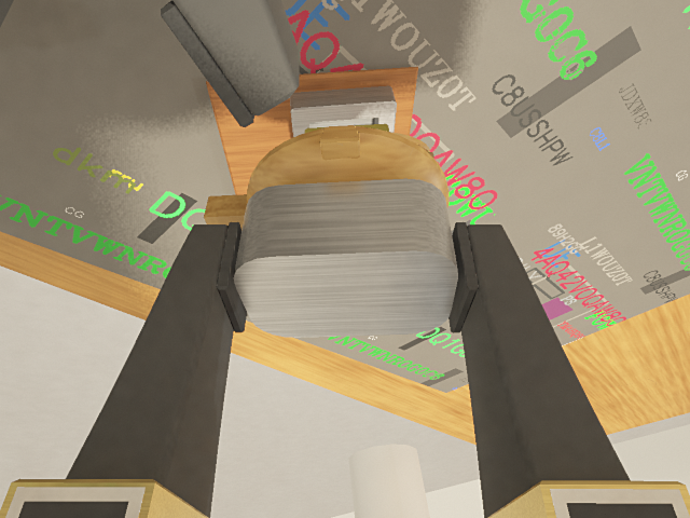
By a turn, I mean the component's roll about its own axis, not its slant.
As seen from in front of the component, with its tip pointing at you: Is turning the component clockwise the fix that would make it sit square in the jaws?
No
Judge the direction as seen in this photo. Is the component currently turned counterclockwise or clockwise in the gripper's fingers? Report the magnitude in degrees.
Counterclockwise, 4 deg
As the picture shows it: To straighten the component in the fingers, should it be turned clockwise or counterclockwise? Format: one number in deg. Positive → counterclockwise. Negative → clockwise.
-4
